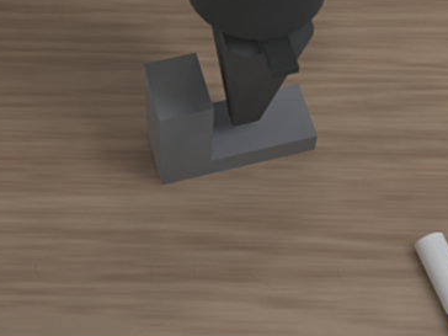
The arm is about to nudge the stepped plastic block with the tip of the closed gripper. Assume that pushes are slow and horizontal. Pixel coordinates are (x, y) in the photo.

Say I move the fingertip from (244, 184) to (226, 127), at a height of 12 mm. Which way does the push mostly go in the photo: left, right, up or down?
up

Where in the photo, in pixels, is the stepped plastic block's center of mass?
(204, 123)

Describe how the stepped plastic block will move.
It slides, and turns counterclockwise by about 25° (seen from above).
